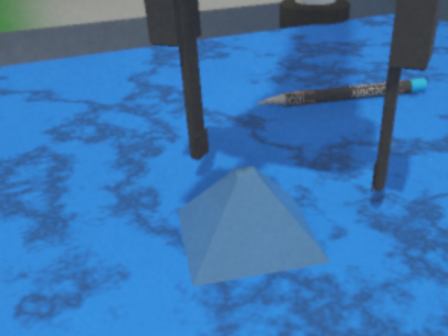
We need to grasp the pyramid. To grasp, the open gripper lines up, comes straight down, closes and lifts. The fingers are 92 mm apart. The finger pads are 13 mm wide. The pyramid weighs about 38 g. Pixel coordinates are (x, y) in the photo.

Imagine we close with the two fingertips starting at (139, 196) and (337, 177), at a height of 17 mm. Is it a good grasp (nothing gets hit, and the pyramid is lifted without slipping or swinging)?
No
